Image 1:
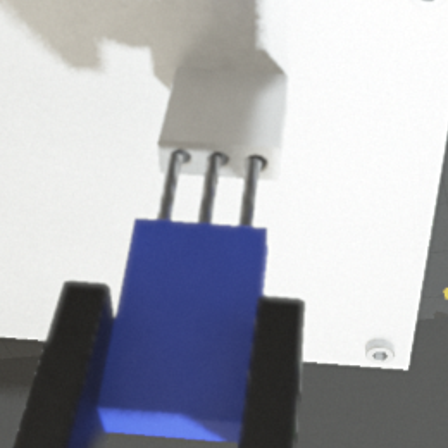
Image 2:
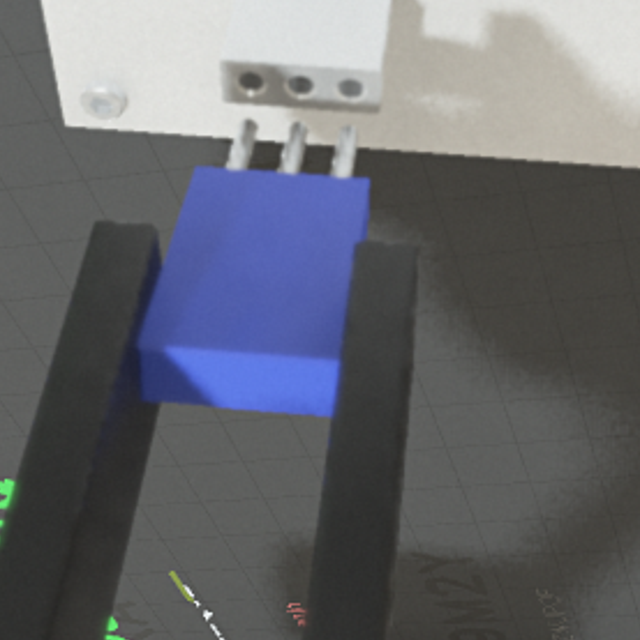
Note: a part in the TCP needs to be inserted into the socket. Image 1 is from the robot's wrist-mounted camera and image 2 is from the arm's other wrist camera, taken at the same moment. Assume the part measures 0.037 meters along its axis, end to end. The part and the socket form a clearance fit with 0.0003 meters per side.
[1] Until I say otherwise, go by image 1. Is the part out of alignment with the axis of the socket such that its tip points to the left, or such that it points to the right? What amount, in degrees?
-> 2 deg left
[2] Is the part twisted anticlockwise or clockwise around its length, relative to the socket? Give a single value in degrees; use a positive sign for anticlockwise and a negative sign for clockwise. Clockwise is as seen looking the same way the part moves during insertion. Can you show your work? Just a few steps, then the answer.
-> Across its tip, its midline runs from (168,156) to (260,163)
Matched to the socket, that would run from (168,156) to (260,163)
So it's rolled about 0°
Answer: 0
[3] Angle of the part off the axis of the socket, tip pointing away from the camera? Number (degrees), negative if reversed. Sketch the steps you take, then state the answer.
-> If it were straight, the part would be seen about 43° from end-on
It's seen about 54° from end-on
Its back end leans 54 - 43 = 11° further from the camera, so its tip points nearer to the camera
Answer: -11
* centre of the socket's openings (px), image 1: (218,160)
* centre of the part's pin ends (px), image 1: (214,160)
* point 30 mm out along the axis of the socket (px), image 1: (185,338)
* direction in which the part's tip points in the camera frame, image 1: [0.09, -0.82, 0.57]
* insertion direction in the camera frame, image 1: [0.09, -0.69, 0.72]
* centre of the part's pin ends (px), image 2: (298,130)
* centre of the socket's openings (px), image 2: (300,87)
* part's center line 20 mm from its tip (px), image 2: (269,253)
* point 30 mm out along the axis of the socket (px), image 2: (256,324)
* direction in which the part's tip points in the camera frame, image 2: [0.09, -0.53, 0.84]
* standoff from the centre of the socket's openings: 3.2 mm
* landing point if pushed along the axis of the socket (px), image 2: (302,108)
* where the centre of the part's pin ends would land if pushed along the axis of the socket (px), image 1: (217,143)
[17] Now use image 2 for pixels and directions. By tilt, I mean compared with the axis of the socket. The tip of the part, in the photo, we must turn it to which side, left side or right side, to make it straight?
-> left
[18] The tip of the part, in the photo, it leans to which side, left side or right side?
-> right
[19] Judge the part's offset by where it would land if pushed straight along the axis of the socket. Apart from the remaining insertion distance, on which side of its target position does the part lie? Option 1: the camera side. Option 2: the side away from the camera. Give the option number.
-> 2
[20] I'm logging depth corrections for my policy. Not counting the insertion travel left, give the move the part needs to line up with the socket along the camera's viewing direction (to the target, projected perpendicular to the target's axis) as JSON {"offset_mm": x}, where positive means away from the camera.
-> {"offset_mm": -2.9}
